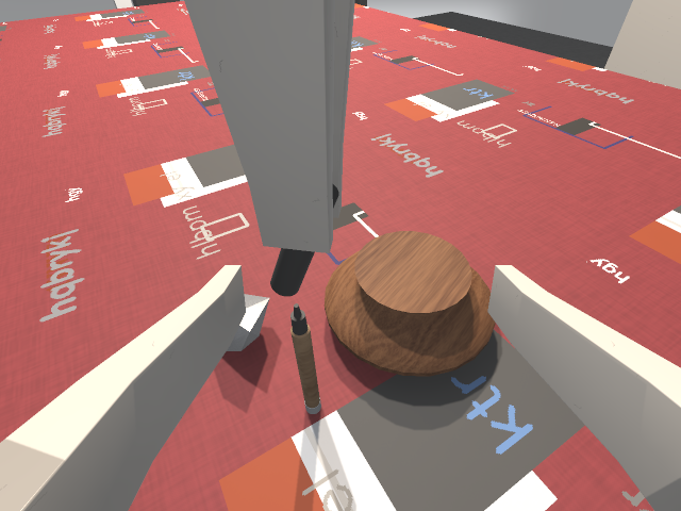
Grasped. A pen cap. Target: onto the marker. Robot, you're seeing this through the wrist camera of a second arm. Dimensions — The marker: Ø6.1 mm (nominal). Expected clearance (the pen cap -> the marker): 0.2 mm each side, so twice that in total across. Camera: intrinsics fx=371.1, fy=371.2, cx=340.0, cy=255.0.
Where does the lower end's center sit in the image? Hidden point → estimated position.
(284, 284)
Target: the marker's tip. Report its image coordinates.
(296, 305)
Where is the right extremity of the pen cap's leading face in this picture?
(299, 285)
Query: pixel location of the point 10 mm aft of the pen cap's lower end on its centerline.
(291, 266)
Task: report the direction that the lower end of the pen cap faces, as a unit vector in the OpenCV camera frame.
[-0.33, 0.65, 0.68]
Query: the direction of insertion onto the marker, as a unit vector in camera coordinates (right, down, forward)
[0.03, 0.73, 0.68]
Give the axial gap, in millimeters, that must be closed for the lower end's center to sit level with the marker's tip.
10.6 mm
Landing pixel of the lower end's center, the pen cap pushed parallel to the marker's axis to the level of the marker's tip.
(288, 304)
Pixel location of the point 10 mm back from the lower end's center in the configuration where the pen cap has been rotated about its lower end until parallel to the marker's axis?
(280, 264)
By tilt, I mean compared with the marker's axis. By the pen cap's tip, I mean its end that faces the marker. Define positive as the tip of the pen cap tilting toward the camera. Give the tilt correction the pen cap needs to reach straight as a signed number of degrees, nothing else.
8
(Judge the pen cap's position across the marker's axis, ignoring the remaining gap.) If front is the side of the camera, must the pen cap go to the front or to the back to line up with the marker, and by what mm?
To the front, 1.0 mm.
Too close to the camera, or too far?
Too far.
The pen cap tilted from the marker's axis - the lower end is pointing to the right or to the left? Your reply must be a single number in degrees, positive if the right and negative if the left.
-19
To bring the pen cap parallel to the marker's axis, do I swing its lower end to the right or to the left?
Right
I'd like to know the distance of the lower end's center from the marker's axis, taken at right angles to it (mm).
2.8
